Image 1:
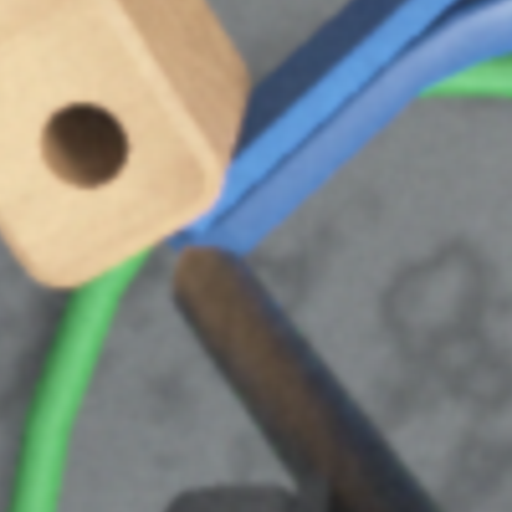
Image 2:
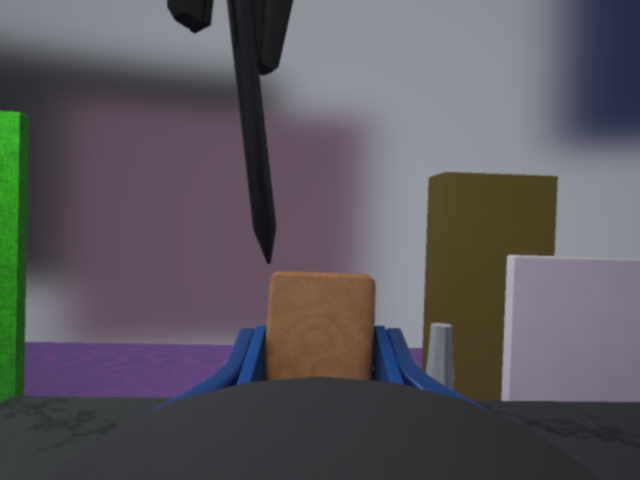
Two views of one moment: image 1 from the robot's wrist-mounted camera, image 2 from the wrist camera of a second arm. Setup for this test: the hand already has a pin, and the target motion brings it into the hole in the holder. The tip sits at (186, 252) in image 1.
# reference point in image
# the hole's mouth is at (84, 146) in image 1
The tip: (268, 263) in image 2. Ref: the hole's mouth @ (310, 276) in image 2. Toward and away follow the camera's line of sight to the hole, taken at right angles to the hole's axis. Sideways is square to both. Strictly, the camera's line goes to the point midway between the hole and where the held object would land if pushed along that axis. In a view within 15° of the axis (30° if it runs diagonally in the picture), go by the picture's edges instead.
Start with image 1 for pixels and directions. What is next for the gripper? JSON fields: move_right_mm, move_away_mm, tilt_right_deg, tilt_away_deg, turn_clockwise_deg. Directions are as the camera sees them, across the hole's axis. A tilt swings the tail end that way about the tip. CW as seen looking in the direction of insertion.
{"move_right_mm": -8.0, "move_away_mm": -3.2, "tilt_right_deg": -15, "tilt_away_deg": 7, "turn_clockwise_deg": 0}
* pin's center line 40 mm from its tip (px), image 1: (356, 484)
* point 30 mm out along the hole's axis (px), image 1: (7, 302)
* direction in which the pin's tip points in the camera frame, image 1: [-0.29, -0.34, 0.89]
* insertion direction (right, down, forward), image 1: [0.00, -0.37, 0.93]
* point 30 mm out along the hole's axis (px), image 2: (318, 140)
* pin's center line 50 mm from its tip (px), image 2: (240, 18)
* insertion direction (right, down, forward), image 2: [-0.06, 0.97, -0.22]
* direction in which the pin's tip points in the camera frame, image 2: [0.11, 0.99, 0.02]
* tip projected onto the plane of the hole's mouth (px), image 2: (268, 273)
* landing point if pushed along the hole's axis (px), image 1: (189, 243)
